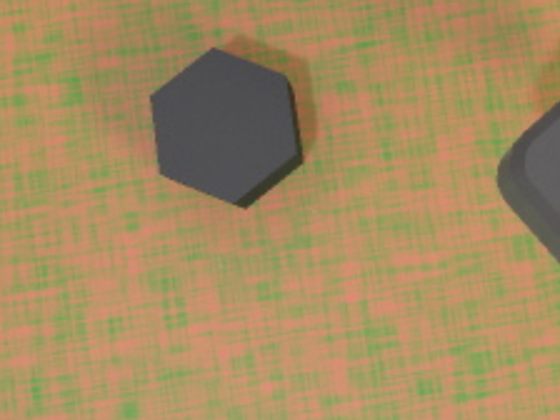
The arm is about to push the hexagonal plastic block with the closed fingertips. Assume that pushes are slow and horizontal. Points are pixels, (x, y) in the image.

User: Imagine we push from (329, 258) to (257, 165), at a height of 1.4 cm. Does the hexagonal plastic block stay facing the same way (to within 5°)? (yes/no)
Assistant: yes
